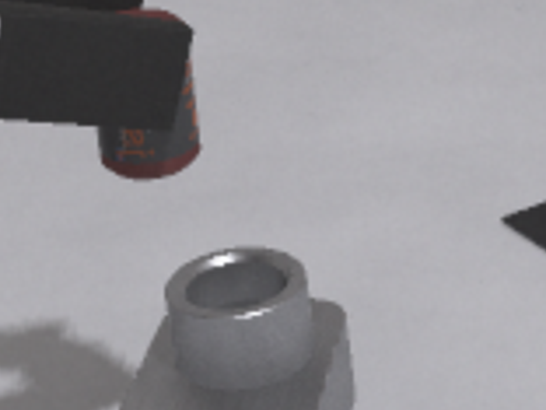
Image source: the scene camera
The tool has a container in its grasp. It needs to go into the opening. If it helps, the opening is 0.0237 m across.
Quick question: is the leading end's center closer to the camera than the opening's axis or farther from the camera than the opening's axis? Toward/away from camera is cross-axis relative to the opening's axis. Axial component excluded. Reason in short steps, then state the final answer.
Leading end at (151, 161), opening at (235, 280)
Gap along the axis ≈ 35.7 mm
Pushed straight in, it lands at (172, 301)
Its miss has a component of 11.6 px closer to the camera
Scale that way ≈ 2.1 px/mm
Offset = 11.6 / 2.1 = 5.5 mm
Final answer: closer
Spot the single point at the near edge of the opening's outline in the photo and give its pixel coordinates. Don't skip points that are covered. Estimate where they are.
(239, 305)
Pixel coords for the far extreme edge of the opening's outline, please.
(231, 257)
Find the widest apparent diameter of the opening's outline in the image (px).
101 px
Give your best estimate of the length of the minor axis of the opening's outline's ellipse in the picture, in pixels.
49 px
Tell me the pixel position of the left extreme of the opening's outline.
(184, 288)
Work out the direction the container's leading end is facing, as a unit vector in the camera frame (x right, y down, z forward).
[0.09, 0.94, 0.33]
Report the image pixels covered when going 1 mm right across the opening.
4.3
